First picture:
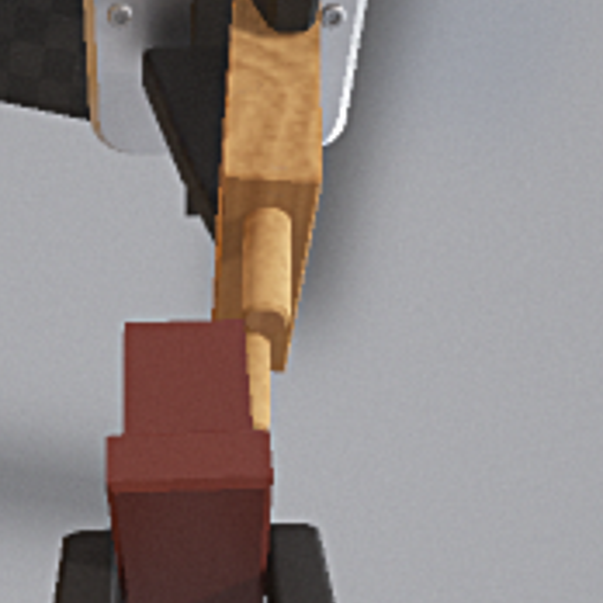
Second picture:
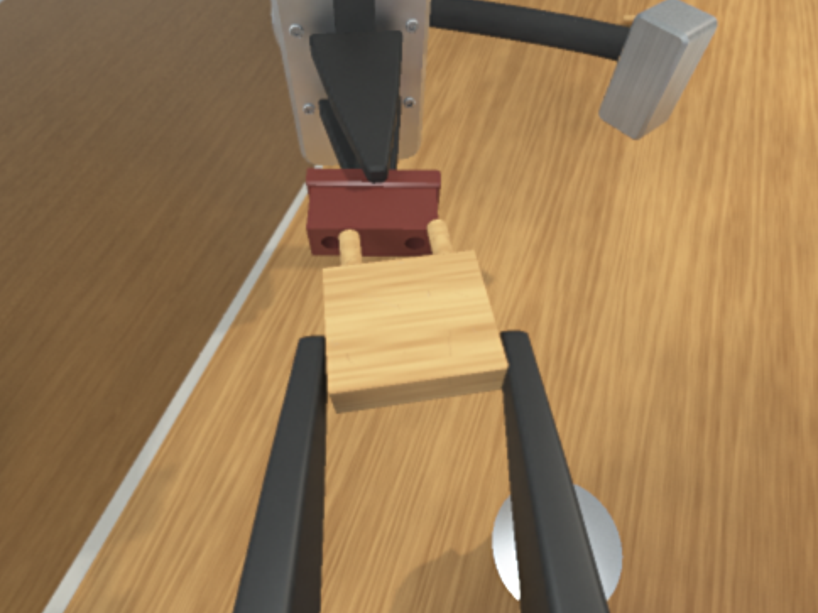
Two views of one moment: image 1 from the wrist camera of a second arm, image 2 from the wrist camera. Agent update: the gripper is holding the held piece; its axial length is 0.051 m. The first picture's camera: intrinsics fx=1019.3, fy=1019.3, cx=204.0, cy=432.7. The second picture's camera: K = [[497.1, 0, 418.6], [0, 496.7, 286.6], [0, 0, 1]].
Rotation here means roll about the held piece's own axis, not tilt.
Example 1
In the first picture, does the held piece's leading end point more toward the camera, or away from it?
Toward
